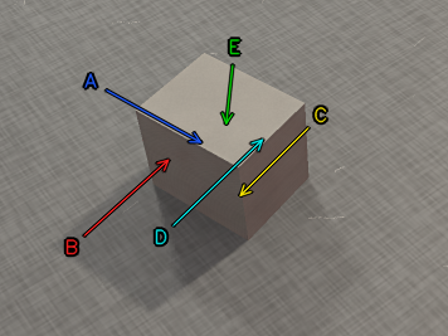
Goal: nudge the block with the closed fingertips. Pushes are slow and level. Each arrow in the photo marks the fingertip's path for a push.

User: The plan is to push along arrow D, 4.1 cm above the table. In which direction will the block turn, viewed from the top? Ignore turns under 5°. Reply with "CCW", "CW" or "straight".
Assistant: CCW
